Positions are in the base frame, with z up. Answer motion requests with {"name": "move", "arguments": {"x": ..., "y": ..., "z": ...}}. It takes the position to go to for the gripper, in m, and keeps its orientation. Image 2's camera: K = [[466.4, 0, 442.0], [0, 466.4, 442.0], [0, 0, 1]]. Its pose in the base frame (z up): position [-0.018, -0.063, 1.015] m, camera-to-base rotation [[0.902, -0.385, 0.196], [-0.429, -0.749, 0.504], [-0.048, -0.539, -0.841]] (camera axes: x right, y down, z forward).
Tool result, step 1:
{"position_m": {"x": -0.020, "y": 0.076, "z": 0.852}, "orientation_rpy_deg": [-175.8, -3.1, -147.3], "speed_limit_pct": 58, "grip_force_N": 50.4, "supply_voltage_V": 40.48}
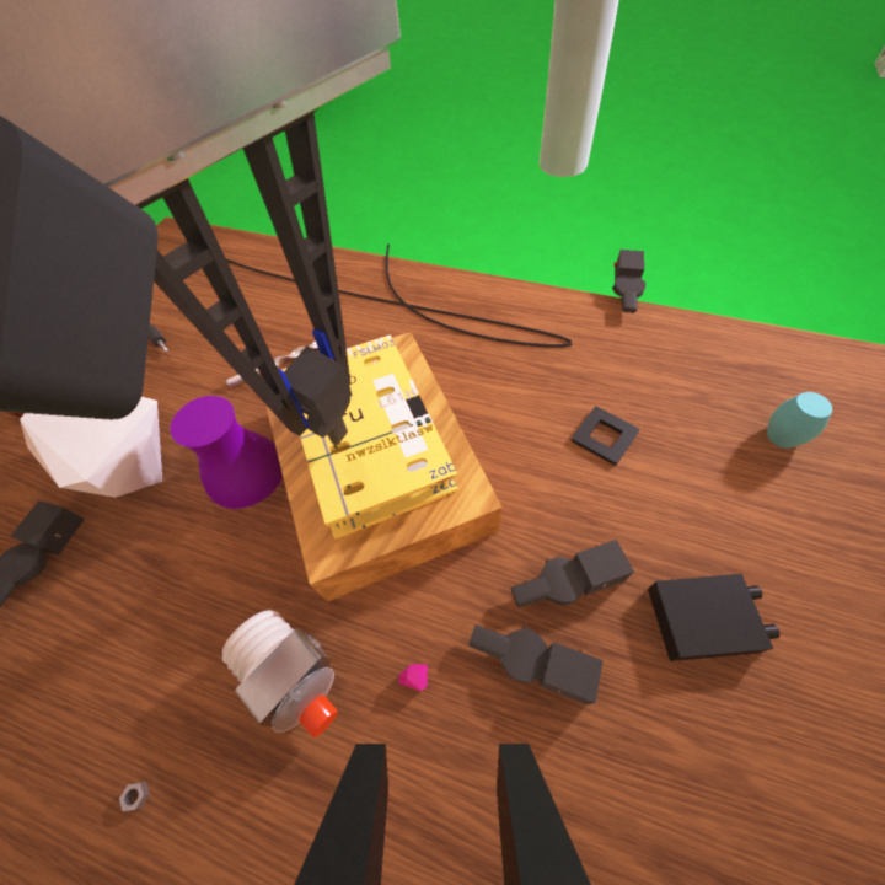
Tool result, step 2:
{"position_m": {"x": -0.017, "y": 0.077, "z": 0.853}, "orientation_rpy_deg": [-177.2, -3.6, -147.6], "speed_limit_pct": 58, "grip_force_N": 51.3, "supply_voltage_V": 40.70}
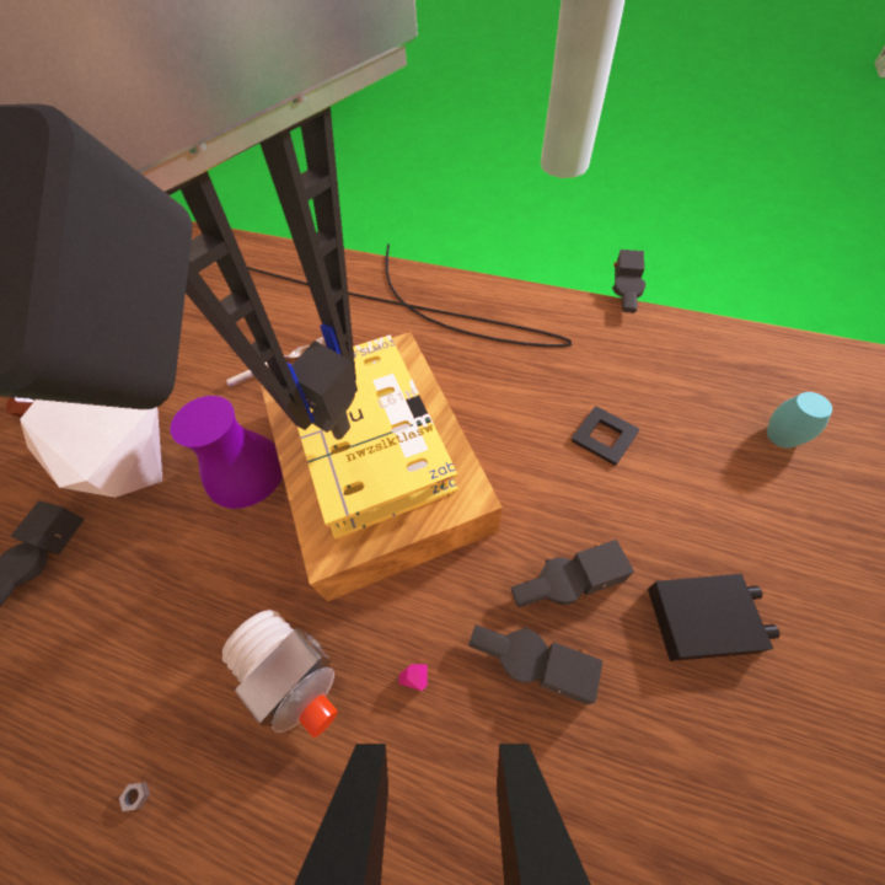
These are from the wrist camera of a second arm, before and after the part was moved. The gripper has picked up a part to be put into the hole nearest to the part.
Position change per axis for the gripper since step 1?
{"x": 0.003, "y": 0.001, "z": 0.001}
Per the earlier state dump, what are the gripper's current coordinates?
{"x": -0.017, "y": 0.077, "z": 0.853}
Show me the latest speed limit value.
58%
